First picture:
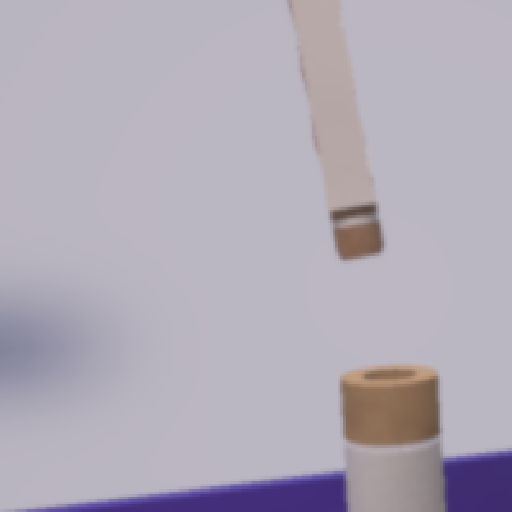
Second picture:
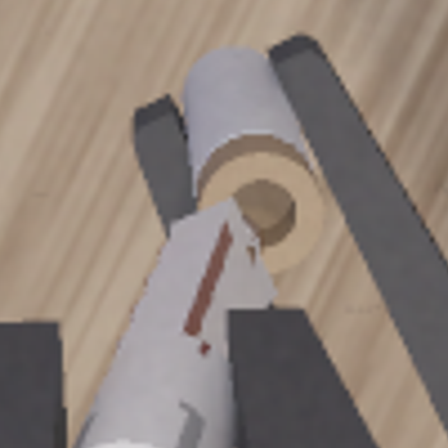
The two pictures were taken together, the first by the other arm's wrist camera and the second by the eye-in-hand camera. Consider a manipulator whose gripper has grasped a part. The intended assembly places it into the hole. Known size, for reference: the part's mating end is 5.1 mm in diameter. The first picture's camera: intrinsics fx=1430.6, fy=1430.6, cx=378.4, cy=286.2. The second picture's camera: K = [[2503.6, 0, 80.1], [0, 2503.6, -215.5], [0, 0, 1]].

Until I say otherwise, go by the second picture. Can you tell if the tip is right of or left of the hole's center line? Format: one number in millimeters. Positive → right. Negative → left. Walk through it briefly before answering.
Tip at [231, 239], hole at [261, 213]
Gap along the axis ≈ 12.3 mm
Pushed straight in, it lands at [223, 195]
Its miss has a component of 33.4 px left
Scale that way ≈ 12.08 px/mm
Offset = 33.4 / 12.08 = 2.8 mm
So: -2.8

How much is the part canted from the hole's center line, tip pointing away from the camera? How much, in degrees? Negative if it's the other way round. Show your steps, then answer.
Tip at [231, 239]
30 mm back along its center line: [187, 361]
If it were straight, that would be at [256, 373]
The difference has a component of 23.8 px towards the camera
At about 14.64 px/mm, that's 23.8 / 14.64 = 1.6 mm
Its rear end leans asin(1.6 / 30) = 3° that way, so its tip points away from the camera
So: 3

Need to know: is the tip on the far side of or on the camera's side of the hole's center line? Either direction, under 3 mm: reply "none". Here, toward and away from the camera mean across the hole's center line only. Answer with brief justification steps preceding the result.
The second picture: tip at [231, 239], hole at [261, 213]
The first picture: tip at [362, 257], hole at [389, 374]
Let g be the gap along the axis, d the offset away from the second picture's camera, and s the offset to the right in the second picture
s ≈ -2.8 mm
In the second picture it looks 1.4 mm out along the axis: 0.29 g + 0.96 d + 0.02 s = 1.4
In the first picture it looks 12.6 mm out along the axis: 0.98 g - 0.19 d - 0.05 s = 12.6
Solving: g = 12.3 mm, d = -2.2 mm
So: none

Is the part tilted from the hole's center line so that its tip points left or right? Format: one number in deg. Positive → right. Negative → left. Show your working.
Tip at [231, 239]
30 mm back along its center line: [187, 361]
If it were straight, that would be at [256, 373]
The difference has a component of 65.2 px left
At about 15.14 px/mm, that's 65.2 / 15.14 = 4.3 mm
Its rear end leans asin(4.3 / 30) = 8° that way, so its tip points right
So: 8

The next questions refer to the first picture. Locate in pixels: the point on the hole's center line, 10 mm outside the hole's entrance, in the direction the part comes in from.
[383, 280]

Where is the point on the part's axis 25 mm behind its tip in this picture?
[319, 23]

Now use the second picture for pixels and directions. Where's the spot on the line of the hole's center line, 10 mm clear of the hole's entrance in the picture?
[269, 250]

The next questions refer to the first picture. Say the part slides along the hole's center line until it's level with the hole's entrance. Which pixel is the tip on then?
[368, 370]
